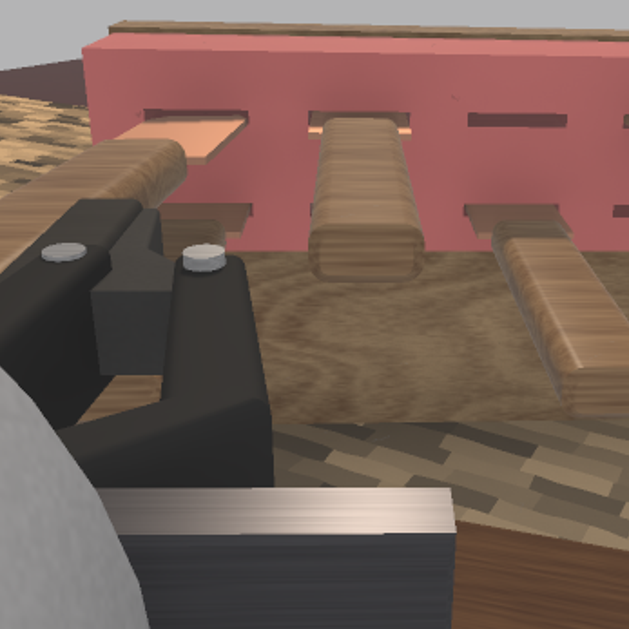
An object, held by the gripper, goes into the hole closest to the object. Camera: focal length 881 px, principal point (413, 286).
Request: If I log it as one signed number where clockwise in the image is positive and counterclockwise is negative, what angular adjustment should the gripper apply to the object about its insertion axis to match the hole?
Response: 2°

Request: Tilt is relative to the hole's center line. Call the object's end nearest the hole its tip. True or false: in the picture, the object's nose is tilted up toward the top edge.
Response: False

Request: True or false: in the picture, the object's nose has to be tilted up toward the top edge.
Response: True

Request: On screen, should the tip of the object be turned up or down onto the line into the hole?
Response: up

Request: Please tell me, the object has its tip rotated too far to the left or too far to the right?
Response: Too far to the right.

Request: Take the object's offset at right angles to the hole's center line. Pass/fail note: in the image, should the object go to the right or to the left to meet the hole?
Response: To the left

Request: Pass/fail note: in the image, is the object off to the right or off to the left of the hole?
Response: Off to the right

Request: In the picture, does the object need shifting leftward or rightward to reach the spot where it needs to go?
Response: It needs shifting leftward.
